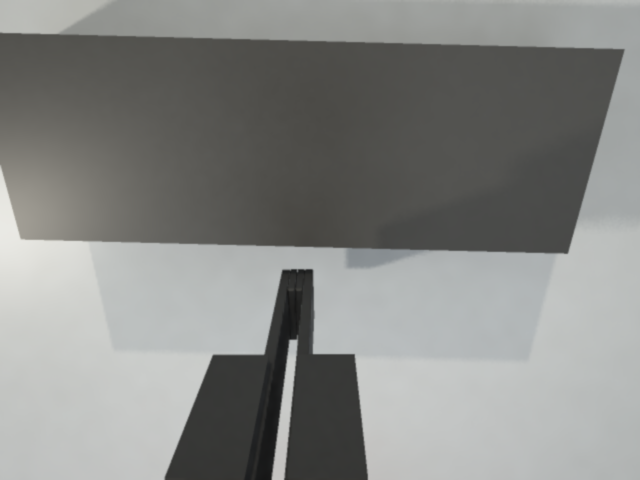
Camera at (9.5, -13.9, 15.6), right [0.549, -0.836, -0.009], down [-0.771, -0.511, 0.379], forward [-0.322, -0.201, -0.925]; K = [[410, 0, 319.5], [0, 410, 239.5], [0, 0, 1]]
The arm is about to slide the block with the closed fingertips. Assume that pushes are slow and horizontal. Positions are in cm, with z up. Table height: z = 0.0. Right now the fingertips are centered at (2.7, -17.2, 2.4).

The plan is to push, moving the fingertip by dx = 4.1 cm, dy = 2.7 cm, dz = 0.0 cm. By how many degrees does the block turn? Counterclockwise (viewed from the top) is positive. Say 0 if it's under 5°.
0

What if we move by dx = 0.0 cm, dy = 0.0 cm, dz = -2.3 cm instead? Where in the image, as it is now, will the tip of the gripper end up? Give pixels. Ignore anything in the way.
(301, 265)

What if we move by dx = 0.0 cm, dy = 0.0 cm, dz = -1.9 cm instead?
(301, 269)
